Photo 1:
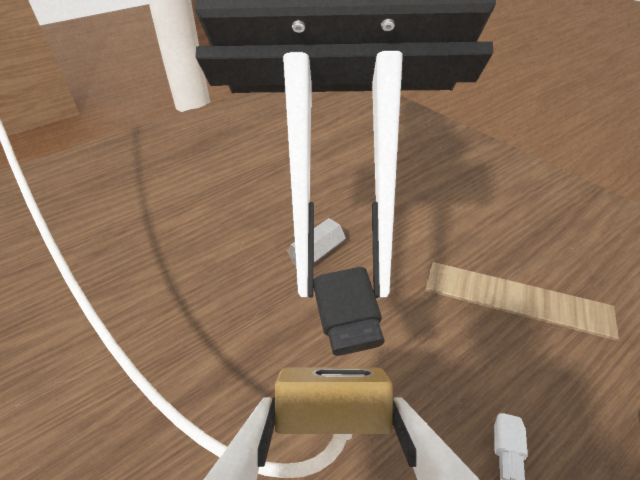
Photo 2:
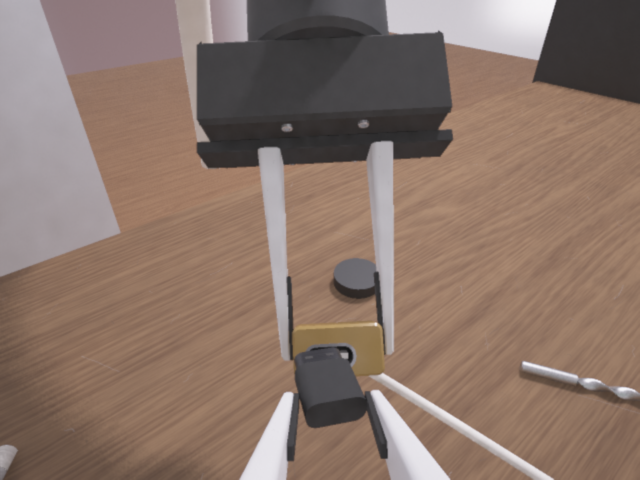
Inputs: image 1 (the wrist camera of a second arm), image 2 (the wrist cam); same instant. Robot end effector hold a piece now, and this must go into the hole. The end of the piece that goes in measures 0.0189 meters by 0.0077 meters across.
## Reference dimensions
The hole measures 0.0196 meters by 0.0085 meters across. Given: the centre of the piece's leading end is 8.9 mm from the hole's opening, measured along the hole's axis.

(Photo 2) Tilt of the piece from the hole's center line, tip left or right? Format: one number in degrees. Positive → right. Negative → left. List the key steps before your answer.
Tip at [317, 357]
20 mm back along its center line: [330, 393]
If it were straight, that would be at [317, 365]
The difference has a component of 13.1 px right
At about 2.81 px/mm, that's 13.1 / 2.81 = 4.7 mm
Its back end leans asin(4.7 / 20) = 14° that way, so its tip points left
Answer: -14
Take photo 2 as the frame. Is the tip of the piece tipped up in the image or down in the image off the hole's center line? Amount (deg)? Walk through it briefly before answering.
Tip at [317, 357]
20 mm back along its center line: [330, 393]
If it were straight, that would be at [317, 365]
The difference has a component of 29.6 px down in the image
At about 2.9 px/mm, that's 29.6 / 2.9 = 10.2 mm
Its back end leans asin(10.2 / 20) = 31° that way, so its tip points up in the image
Answer: 31° up
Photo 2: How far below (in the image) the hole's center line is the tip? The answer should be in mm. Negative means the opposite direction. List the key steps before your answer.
Tip at [317, 357], hole at [330, 356]
Gap along the axis ≈ 8.9 mm
Pushed straight in, it lands at [317, 353]
Its miss has a component of 3.0 px up in the image
Scale that way ≈ 2.43 px/mm
Offset = 3.0 / 2.43 = 1.2 mm
Answer: -1.2
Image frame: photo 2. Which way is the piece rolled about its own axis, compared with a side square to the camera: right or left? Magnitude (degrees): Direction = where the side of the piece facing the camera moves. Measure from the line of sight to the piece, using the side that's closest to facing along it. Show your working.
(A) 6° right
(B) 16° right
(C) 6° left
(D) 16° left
Across its tip, its midline runs from [294, 360] to [339, 353]
Square to the camera, that would run from [295, 365] to [338, 348]
So it's rolled about 16° right
Answer: B
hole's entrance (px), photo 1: [343, 372]
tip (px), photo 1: [358, 347]
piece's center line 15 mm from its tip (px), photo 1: [348, 309]
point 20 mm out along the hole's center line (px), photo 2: [331, 365]
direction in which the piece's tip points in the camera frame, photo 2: [-0.24, -0.40, 0.88]
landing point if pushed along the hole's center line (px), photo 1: [359, 373]
